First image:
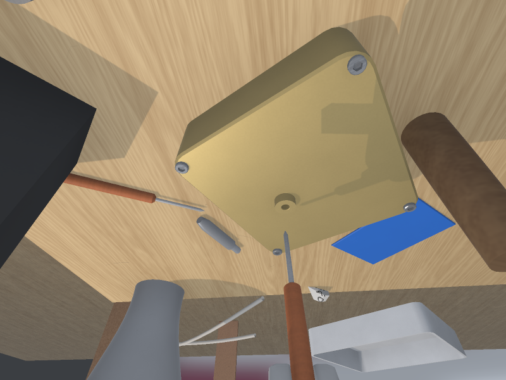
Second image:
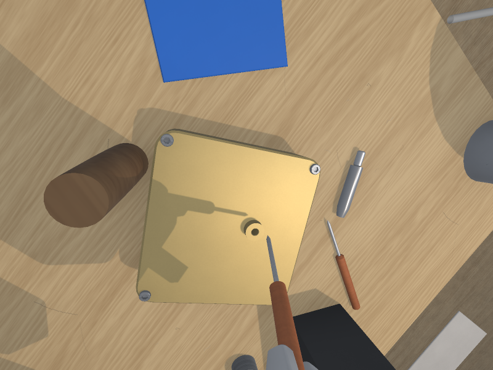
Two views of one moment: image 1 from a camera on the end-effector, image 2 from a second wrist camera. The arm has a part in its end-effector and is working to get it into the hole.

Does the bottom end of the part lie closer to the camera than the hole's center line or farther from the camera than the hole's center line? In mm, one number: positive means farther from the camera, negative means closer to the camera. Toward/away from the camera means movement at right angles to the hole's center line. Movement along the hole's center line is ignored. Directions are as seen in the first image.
4.5
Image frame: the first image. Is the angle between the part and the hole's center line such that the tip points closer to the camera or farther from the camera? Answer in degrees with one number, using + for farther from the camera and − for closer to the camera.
15
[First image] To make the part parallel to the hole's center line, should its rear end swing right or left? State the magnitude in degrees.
1 degree left
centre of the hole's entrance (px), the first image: (285,207)
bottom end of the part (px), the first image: (285,230)
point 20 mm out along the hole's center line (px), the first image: (288,240)
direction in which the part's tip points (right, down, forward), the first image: [0.01, -0.53, 0.85]
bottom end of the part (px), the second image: (267,235)
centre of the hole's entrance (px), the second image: (255,232)
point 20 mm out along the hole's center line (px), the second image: (265,248)
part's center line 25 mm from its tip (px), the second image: (274,269)
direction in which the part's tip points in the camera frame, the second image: [-0.05, -0.45, 0.89]
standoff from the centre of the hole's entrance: 11.5 mm
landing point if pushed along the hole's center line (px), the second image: (261,227)
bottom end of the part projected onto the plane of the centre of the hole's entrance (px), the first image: (283,213)
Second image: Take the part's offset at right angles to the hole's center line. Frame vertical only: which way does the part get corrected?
Toward the bottom
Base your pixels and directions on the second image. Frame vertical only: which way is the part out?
Toward the top
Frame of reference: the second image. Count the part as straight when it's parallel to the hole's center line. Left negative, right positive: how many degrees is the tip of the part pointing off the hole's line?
11°
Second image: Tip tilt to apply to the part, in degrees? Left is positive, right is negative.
+11°
